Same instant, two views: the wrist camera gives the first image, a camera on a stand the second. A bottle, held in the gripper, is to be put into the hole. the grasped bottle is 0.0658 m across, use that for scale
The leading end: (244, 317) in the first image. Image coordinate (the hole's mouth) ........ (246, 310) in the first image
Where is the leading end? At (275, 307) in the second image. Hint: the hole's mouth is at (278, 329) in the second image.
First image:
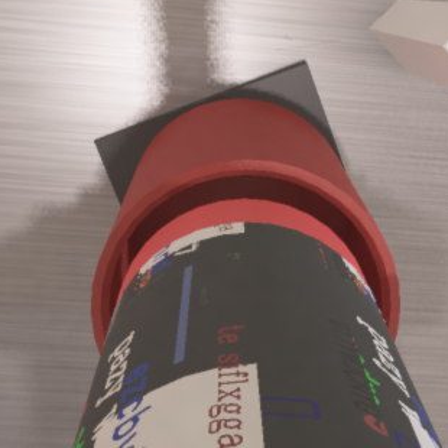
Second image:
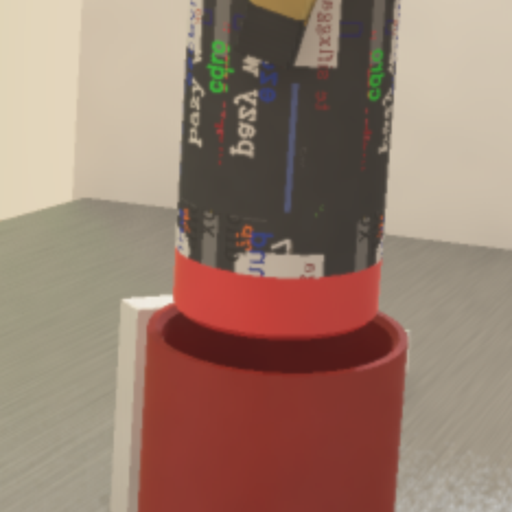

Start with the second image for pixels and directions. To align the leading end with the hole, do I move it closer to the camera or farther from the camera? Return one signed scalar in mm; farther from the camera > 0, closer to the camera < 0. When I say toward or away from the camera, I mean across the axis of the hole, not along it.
0

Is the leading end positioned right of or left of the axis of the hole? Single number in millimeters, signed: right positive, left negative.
-1

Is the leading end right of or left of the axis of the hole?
left
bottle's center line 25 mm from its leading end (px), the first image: (247, 367)
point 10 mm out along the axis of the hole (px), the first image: (247, 327)
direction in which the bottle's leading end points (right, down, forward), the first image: [-0.02, -0.17, 0.98]
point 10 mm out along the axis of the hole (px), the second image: (280, 299)
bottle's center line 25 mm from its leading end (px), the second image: (280, 231)
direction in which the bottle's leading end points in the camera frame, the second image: [-0.07, 0.99, 0.13]
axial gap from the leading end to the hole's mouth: 7 mm
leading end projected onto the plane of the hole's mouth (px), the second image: (274, 329)
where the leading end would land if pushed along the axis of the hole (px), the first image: (243, 305)

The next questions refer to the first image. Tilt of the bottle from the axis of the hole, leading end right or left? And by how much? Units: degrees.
0.3° left
